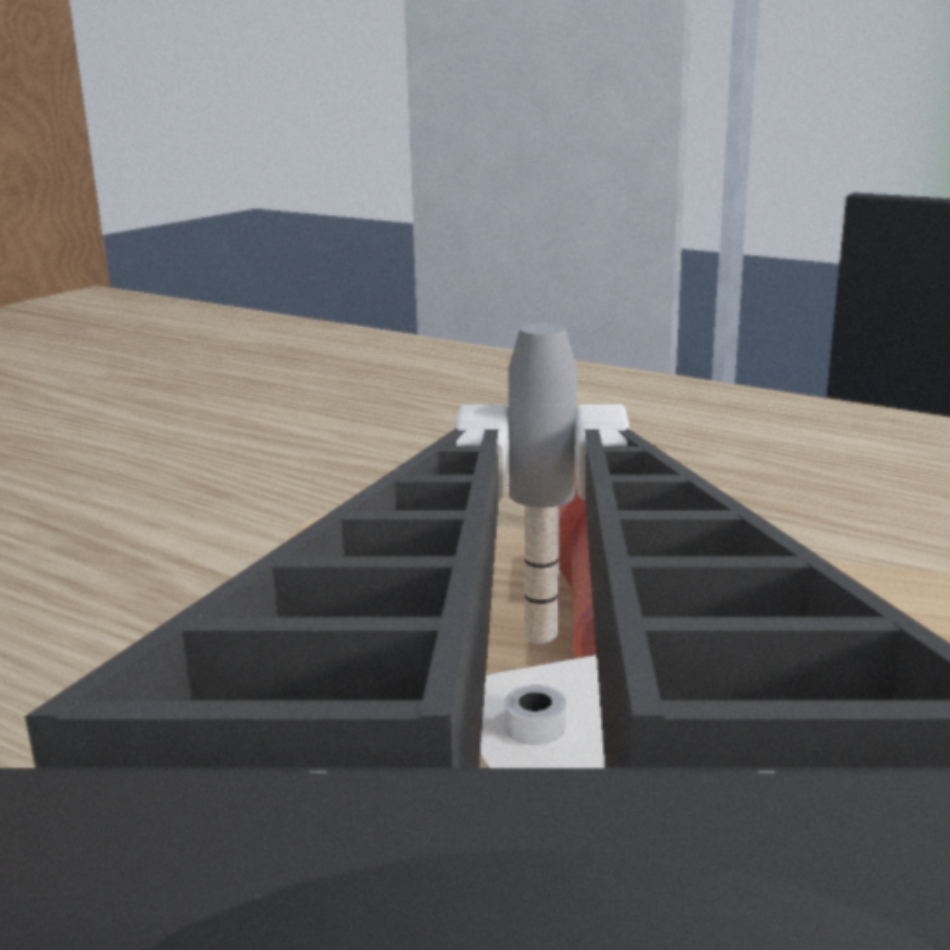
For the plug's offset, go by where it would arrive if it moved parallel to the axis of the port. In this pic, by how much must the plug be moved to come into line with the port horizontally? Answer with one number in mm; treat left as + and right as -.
+1.1 mm

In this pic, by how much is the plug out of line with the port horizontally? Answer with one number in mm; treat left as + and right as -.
-1.1 mm
